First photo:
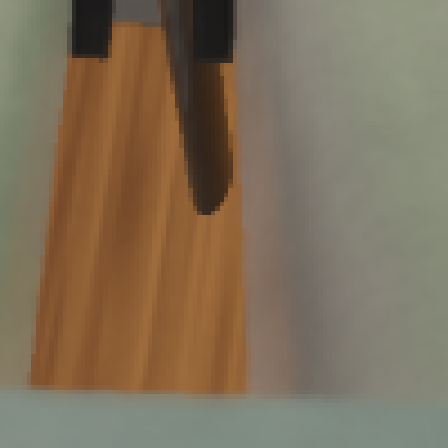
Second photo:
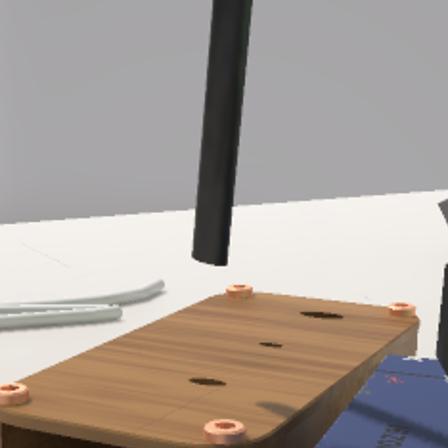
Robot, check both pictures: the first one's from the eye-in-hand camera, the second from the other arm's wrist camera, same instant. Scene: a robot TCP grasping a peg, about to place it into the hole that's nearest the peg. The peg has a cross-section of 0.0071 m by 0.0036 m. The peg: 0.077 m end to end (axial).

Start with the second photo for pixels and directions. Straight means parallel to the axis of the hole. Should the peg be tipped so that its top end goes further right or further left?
left
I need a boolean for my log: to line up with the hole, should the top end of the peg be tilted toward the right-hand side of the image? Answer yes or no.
no
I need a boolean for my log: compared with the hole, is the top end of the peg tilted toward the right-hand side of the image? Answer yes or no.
yes
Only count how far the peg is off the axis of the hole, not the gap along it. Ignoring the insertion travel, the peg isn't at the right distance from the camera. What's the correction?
Bring it closer to the camera.
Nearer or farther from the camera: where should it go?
nearer
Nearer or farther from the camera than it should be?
farther
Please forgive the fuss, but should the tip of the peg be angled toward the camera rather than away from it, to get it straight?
Yes
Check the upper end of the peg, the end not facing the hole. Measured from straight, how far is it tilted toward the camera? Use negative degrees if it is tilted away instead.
9°
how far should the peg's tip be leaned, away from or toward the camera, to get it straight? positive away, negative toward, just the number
-9°
